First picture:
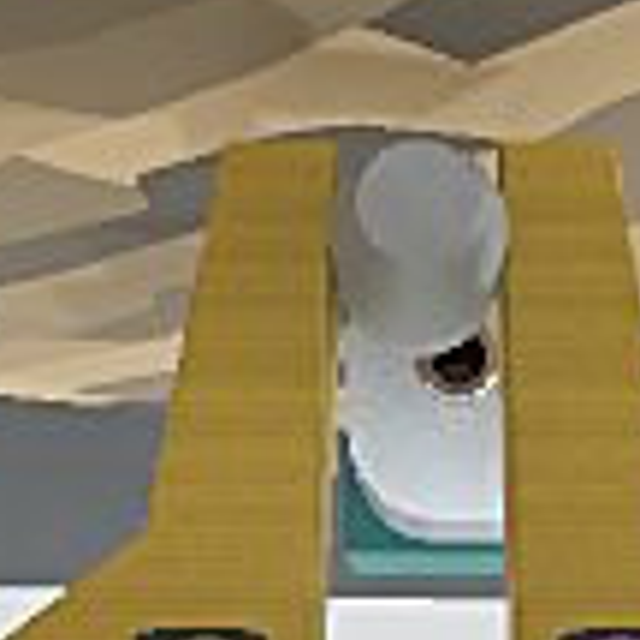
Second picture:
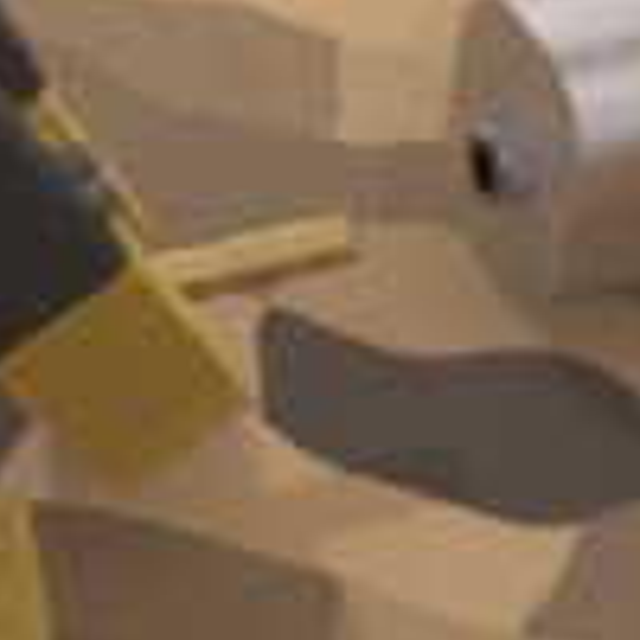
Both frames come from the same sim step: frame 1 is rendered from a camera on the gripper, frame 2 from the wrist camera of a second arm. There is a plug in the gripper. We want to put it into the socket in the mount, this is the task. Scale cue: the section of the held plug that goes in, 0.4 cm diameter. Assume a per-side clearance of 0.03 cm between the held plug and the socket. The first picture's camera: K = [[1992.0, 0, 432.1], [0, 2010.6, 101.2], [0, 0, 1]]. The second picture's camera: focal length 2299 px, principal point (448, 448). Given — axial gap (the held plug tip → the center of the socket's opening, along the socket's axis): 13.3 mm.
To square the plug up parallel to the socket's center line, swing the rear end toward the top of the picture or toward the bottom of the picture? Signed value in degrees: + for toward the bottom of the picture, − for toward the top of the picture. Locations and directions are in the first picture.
-1

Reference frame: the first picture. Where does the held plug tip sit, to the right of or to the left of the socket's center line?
Left

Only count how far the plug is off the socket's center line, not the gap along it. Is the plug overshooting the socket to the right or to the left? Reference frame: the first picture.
left
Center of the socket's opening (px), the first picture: (458, 356)
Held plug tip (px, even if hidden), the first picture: (417, 321)
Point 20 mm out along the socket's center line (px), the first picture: (462, 311)
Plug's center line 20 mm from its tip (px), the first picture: (417, 270)
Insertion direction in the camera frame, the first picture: [0.00, 0.28, 0.96]
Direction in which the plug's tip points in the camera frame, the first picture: [-0.01, 0.27, 0.96]
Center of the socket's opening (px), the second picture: (484, 169)
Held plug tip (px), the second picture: (351, 237)
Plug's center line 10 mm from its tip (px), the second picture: (231, 266)
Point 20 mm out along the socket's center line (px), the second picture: (255, 225)
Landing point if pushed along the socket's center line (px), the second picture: (502, 199)
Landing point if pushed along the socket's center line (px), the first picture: (418, 350)
